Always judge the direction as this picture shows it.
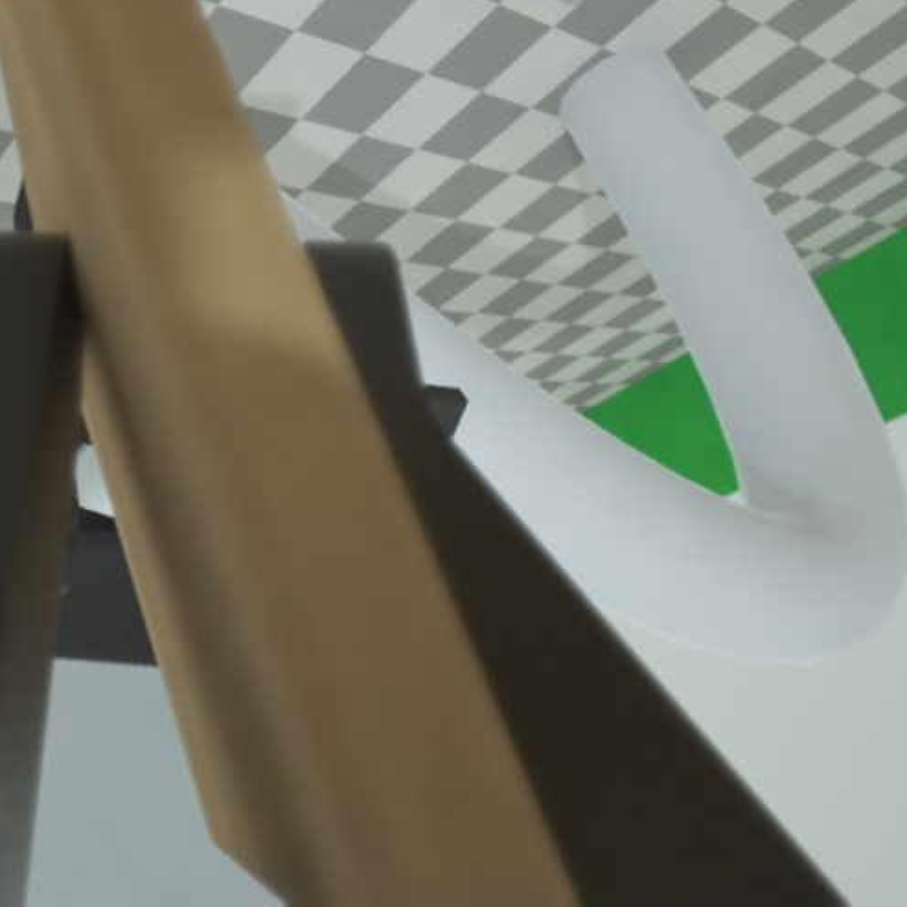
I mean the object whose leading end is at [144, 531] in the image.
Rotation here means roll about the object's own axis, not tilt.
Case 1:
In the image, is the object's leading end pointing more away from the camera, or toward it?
away

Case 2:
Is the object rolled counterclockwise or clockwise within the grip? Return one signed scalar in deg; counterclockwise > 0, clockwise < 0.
+20
